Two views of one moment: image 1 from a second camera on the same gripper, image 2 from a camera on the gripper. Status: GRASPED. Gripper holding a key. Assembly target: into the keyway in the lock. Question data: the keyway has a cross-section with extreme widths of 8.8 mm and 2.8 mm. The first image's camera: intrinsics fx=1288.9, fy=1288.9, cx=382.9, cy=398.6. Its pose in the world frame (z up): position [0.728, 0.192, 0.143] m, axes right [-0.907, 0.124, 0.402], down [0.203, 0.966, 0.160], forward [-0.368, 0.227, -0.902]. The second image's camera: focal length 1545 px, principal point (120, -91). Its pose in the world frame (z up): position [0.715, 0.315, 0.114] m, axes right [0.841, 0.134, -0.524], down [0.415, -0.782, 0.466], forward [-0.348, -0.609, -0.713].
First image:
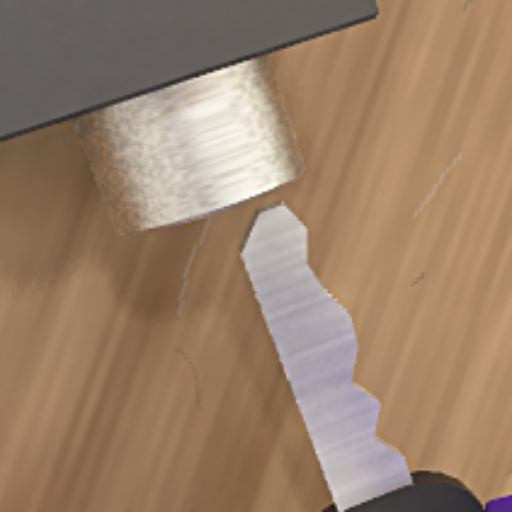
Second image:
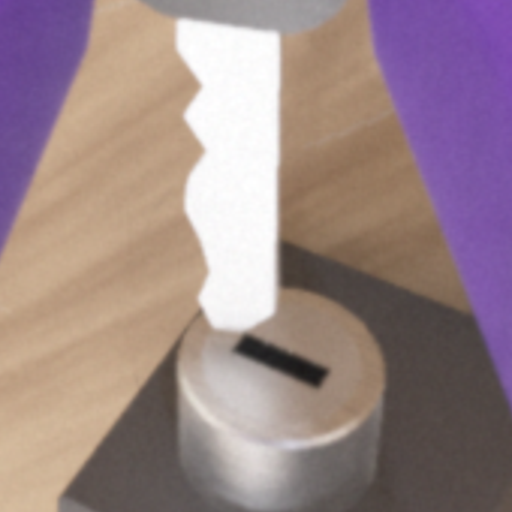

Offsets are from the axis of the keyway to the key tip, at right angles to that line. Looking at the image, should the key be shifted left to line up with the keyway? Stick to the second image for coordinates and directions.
No

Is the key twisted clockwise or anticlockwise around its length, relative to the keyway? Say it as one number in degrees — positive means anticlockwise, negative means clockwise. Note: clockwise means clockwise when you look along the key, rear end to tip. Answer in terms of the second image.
13

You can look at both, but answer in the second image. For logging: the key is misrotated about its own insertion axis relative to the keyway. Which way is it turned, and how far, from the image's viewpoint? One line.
counterclockwise 13 degrees

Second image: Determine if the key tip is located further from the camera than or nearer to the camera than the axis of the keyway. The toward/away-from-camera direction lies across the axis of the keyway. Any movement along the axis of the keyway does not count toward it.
further

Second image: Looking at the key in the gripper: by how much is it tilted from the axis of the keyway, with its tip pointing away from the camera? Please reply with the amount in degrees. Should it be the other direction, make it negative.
-6
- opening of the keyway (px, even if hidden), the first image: (211, 202)
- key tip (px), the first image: (269, 206)
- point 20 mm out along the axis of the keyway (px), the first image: (280, 399)
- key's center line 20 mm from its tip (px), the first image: (337, 391)
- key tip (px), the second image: (230, 321)
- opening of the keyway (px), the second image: (280, 360)
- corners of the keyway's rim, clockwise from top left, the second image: (244, 331), (332, 369), (318, 390), (230, 351)
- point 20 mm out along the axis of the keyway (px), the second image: (287, 195)
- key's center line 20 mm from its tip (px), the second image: (230, 140)
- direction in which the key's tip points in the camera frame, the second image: [0.03, 0.89, 0.45]
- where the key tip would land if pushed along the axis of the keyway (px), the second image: (229, 338)
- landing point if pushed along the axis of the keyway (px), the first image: (262, 184)

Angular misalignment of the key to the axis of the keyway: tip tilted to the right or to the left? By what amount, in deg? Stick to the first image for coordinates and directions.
left, 2°
